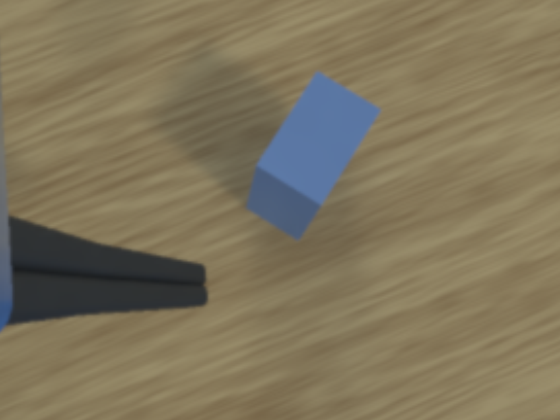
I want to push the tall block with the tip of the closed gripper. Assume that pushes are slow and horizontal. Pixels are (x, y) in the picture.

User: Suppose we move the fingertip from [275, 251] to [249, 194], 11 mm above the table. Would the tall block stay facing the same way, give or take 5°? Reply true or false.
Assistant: false
